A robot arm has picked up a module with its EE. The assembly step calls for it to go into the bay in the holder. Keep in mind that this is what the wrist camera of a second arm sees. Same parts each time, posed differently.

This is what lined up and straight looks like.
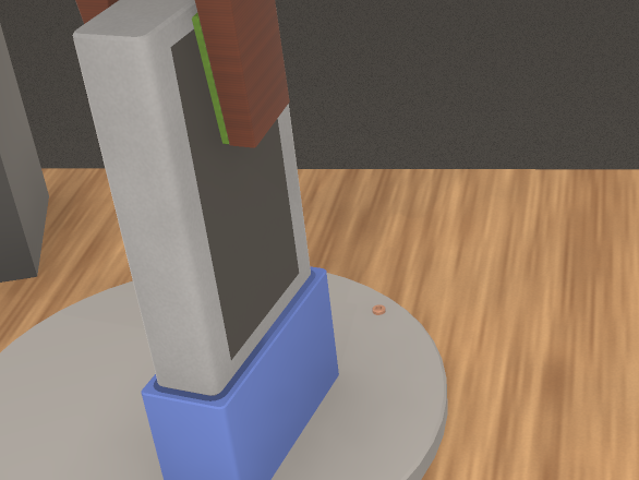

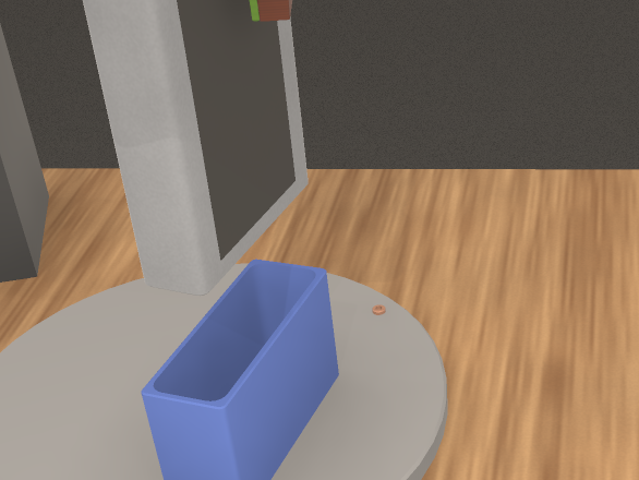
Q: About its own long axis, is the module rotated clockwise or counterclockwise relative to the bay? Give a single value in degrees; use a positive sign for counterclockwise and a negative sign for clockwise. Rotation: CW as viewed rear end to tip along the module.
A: -1.6

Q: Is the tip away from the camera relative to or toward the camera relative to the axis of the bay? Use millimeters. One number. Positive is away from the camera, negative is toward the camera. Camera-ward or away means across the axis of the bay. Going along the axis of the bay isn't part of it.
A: +6.9

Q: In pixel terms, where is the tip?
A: (231, 231)

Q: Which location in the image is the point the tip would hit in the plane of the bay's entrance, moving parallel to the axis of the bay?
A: (245, 310)

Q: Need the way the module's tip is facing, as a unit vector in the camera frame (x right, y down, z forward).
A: [0.08, 0.78, 0.62]

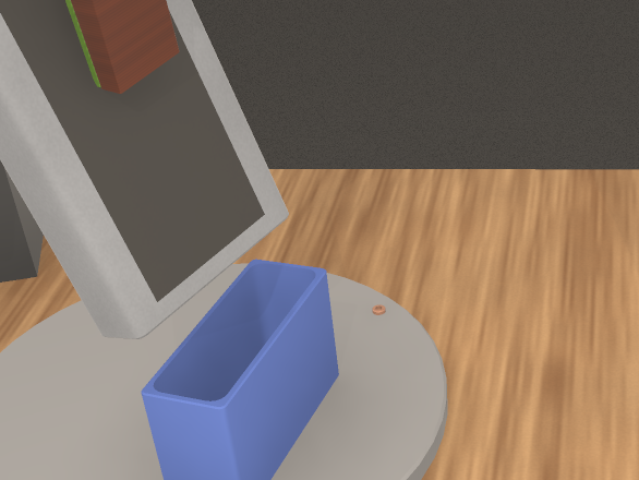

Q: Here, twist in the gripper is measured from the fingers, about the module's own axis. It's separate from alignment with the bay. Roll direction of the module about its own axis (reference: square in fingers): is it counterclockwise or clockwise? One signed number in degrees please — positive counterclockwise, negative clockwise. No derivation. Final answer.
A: +0.8

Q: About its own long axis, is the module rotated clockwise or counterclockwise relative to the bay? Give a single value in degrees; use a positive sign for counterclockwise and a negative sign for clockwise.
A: -15.4

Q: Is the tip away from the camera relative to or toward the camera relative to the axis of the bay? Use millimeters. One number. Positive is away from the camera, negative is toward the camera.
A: +3.5

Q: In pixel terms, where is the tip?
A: (199, 274)

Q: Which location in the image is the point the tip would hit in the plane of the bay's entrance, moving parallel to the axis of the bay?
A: (209, 324)

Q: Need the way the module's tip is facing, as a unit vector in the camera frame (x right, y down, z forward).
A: [0.38, 0.80, 0.47]

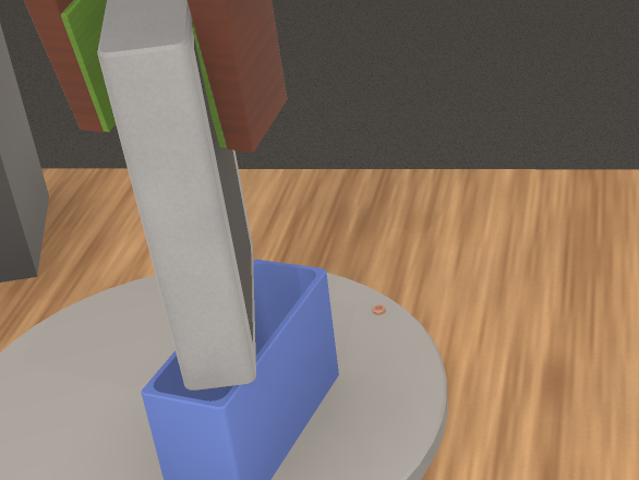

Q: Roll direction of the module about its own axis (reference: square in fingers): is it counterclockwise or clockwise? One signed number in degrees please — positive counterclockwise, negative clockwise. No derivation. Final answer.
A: +26.0

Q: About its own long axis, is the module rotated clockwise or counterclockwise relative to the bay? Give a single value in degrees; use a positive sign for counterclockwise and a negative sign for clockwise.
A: +26.0

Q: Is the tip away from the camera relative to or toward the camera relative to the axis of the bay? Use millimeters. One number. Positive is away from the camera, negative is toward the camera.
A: +3.2

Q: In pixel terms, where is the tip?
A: (221, 313)

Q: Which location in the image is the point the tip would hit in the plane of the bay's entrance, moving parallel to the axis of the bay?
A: (223, 322)

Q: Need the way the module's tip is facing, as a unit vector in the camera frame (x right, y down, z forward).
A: [0.09, 0.72, 0.68]

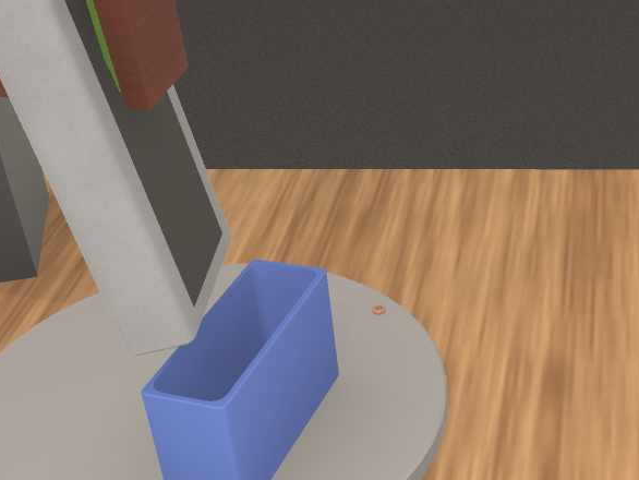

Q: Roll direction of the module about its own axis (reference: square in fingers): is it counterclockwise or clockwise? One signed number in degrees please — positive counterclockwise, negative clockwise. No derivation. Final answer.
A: +18.4

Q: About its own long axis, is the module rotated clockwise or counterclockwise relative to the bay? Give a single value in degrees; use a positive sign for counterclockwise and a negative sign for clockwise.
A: +18.4

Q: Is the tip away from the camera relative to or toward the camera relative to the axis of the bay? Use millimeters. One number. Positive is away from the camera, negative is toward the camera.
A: +8.4

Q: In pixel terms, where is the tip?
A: (184, 292)

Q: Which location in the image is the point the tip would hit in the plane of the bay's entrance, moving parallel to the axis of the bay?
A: (189, 317)

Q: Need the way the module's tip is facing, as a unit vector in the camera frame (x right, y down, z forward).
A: [0.29, 0.81, 0.52]

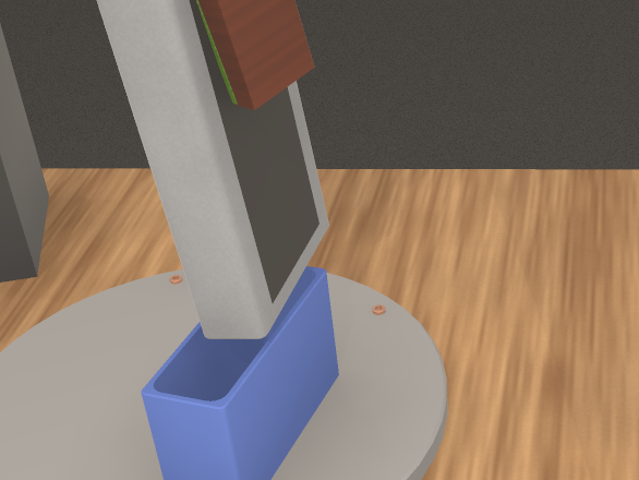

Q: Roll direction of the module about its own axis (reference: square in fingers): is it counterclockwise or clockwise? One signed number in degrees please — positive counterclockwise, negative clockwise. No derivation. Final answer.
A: +30.4

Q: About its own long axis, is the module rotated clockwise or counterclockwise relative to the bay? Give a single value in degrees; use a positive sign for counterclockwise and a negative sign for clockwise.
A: +6.2

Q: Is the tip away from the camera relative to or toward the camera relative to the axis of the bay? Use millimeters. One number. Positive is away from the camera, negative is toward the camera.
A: +15.6

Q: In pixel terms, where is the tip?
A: (270, 278)

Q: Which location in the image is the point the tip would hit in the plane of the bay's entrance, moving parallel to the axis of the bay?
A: (272, 288)

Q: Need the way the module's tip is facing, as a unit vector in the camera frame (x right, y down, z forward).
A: [0.19, 0.79, 0.58]

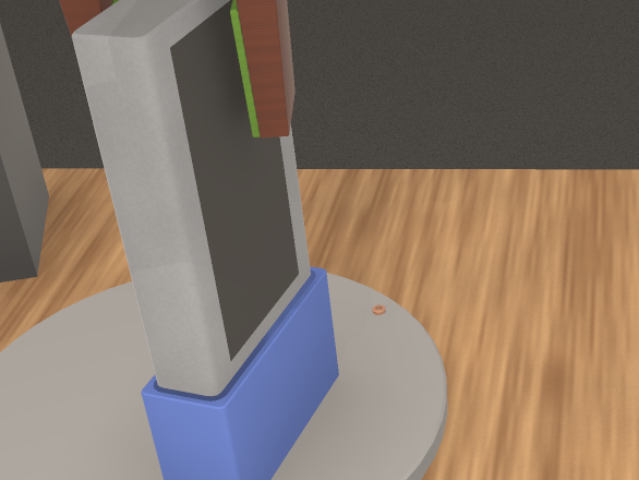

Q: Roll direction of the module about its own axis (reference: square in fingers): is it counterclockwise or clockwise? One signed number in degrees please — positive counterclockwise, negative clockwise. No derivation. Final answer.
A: -19.3

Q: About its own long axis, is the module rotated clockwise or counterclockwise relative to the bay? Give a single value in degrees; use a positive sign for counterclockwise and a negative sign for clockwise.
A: 0.0

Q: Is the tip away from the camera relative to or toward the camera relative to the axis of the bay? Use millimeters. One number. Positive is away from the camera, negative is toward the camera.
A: -0.4

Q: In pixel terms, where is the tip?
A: (238, 327)

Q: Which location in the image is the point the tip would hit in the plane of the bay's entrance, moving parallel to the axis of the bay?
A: (238, 327)

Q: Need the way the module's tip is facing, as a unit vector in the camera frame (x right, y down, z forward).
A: [0.09, 0.79, 0.61]

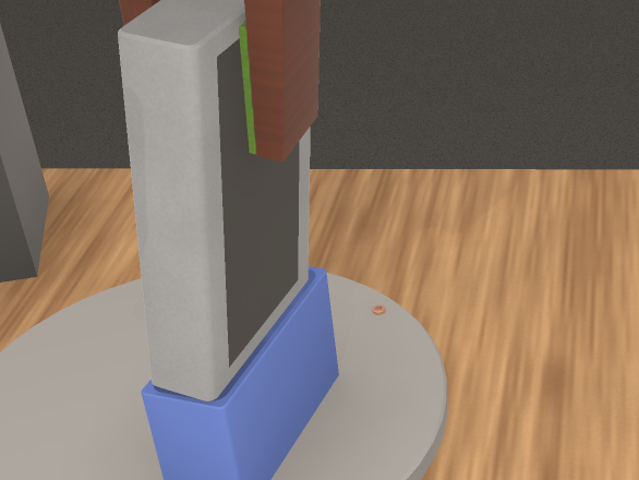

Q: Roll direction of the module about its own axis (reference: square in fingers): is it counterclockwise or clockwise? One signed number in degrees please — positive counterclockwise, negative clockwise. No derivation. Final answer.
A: 0.0

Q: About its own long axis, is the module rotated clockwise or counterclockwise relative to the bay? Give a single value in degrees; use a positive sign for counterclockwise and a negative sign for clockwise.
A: 0.0

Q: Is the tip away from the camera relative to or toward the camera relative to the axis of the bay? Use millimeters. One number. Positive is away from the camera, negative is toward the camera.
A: -2.8

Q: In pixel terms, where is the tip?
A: (234, 328)

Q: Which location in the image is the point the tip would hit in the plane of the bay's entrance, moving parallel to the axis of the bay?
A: (235, 333)

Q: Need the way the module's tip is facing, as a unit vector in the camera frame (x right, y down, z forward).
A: [-0.04, 0.76, 0.65]
